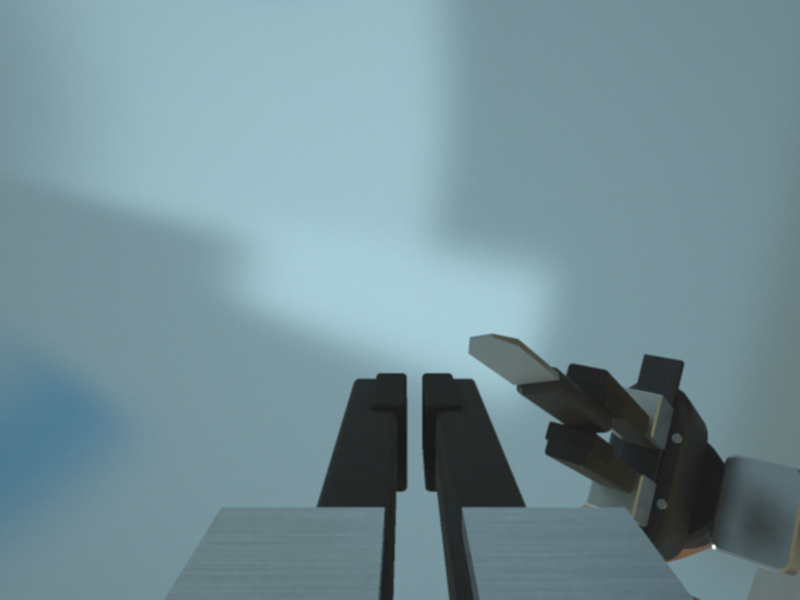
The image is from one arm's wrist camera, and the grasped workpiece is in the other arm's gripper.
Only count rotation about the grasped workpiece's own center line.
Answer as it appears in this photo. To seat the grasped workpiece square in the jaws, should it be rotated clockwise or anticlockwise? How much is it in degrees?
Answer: 18° clockwise
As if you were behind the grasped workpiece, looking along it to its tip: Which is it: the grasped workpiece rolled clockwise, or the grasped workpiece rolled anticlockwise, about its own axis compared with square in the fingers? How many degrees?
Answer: 18° clockwise
